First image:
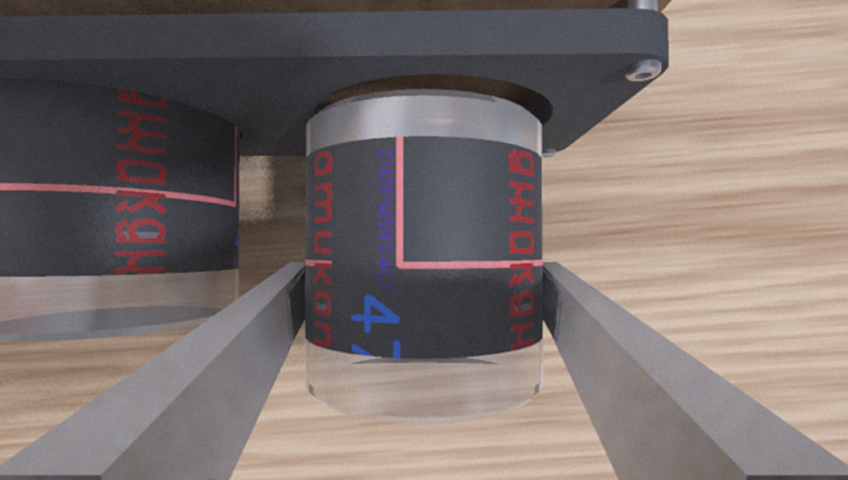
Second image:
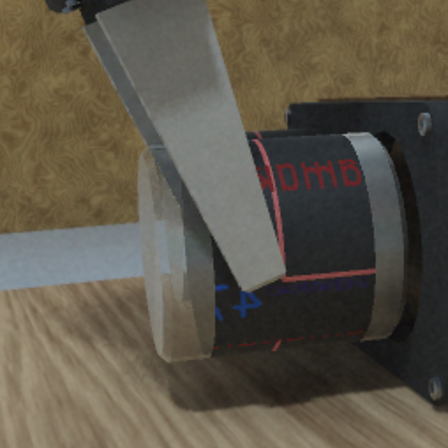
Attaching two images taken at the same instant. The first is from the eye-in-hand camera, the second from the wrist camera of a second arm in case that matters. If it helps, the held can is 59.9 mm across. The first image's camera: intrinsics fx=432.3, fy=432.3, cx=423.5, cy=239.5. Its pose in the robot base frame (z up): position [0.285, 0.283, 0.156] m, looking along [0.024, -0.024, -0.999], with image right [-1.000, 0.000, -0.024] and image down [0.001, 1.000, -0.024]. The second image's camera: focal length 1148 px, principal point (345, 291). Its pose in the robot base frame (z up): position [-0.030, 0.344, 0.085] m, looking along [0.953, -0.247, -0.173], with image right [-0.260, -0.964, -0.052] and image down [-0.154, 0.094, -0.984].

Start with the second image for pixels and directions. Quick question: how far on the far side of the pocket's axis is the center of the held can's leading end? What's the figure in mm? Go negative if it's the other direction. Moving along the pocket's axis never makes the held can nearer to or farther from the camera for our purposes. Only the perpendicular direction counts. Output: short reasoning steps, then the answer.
The second image: leading end at (378, 235), pocket at (388, 237)
The first image: leading end at (424, 128), pocket at (433, 121)
Let g be the gap along the axis, d the offset away from the second image's camera, and s the offset downward in the second image
s ≈ -0.8 mm
In the second image it looks 2.7 mm out along the axis: 0.96 g + 0.29 d = 2.7
In the first image it looks -2.4 mm across the axis (right is positive): -0.99 d + 0.14 s = -2.4
Solving: g = 2.1 mm, d = 2.3 mm
Answer: 2.3
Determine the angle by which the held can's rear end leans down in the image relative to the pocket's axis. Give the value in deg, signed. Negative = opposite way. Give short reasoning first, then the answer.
Leading end at (378, 235)
50 mm back along its center line: (207, 250)
If it were straight, that would be at (207, 250)
The difference has a component of 0.0 px up in the image
At about 3.58 px/mm, that's 0.0 / 3.58 = 0.0 mm
Its rear end leans asin(0.0 / 50) = 0° that way
Answer: 0
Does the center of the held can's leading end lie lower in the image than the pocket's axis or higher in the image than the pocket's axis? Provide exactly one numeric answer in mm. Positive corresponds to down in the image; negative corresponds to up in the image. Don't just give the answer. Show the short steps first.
Leading end at (378, 235), pocket at (388, 237)
Gap along the axis ≈ 2.1 mm
Pushed straight in, it lands at (385, 235)
Its miss has a component of 2.7 px up in the image
Scale that way ≈ 3.45 px/mm
Offset = 2.7 / 3.45 = 0.8 mm
Answer: -0.8
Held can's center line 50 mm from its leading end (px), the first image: (424, 319)
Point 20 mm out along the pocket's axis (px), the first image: (433, 196)
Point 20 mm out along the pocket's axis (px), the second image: (320, 243)
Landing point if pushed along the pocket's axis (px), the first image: (424, 120)
